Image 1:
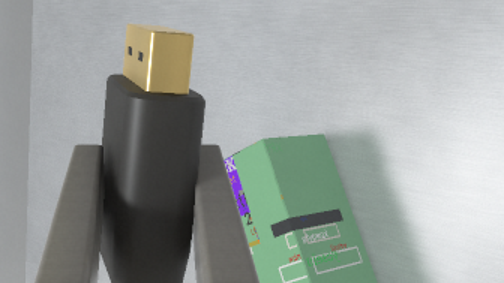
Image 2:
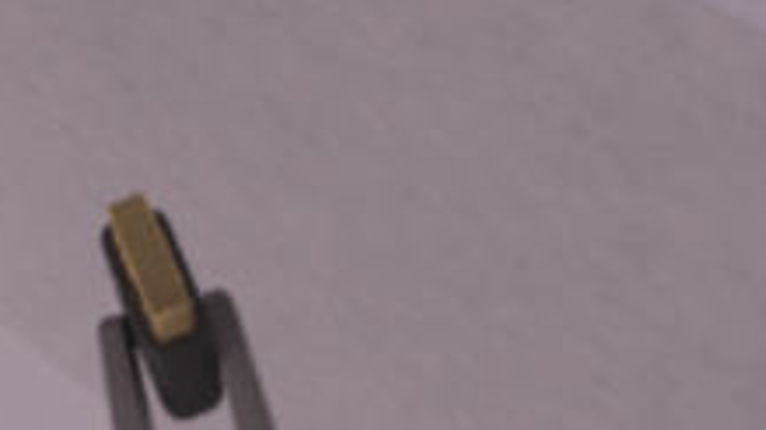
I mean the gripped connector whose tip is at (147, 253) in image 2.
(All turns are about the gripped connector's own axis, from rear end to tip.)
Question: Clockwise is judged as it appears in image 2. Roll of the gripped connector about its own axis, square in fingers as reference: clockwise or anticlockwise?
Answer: Anticlockwise
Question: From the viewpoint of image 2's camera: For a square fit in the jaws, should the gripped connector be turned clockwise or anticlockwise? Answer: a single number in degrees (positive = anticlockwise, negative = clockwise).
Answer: -10.8
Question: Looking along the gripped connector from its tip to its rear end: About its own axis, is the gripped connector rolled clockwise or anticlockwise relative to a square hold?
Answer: Anticlockwise
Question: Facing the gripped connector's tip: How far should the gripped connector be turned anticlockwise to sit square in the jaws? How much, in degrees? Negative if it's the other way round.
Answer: -10.8
